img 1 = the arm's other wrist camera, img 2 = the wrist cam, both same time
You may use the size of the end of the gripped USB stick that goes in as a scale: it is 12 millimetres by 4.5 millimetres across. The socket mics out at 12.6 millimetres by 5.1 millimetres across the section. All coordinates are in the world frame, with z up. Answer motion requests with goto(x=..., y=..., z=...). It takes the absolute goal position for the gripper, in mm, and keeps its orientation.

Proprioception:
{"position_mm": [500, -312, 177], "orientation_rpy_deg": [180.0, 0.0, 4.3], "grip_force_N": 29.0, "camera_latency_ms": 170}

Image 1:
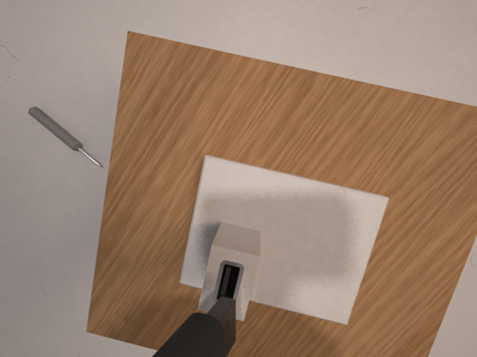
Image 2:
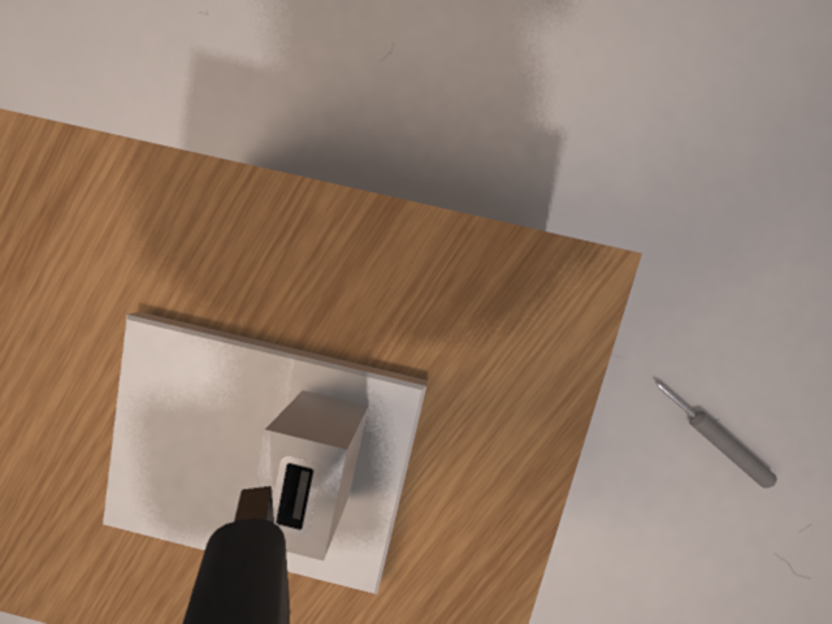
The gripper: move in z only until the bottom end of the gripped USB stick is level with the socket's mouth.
goto(x=500, y=-312, z=165)
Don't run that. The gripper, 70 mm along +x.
goto(x=570, y=-312, z=177)
